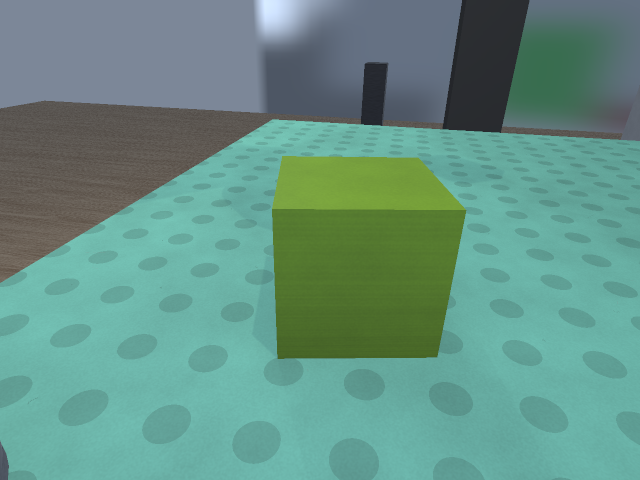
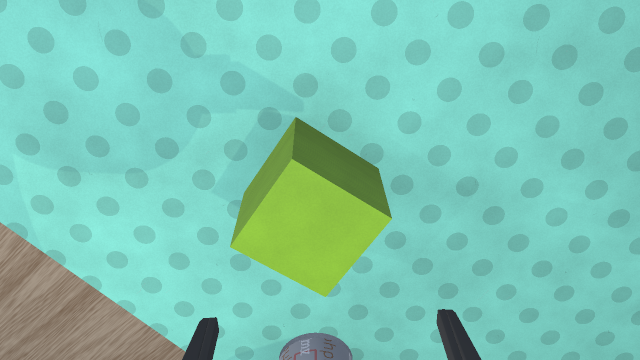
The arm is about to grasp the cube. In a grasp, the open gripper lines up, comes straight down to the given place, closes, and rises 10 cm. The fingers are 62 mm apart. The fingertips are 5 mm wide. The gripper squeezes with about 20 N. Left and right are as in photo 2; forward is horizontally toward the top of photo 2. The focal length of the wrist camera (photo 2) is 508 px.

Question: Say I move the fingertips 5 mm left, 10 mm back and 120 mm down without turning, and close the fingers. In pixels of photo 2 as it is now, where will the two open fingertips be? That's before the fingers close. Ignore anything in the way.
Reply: (249, 173) and (372, 168)

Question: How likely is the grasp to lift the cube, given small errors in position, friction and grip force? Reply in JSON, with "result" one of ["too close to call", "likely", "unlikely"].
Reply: {"result": "unlikely"}

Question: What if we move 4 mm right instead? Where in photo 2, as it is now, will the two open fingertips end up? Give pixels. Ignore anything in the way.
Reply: (231, 323) and (449, 315)

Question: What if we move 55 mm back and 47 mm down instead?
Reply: (249, 346) and (398, 340)

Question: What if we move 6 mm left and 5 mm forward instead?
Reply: (196, 309) and (418, 301)

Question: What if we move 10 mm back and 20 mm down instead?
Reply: (231, 304) and (420, 297)

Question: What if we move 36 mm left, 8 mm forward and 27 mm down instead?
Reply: (118, 245) and (309, 239)

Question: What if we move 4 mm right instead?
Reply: (231, 323) and (449, 315)
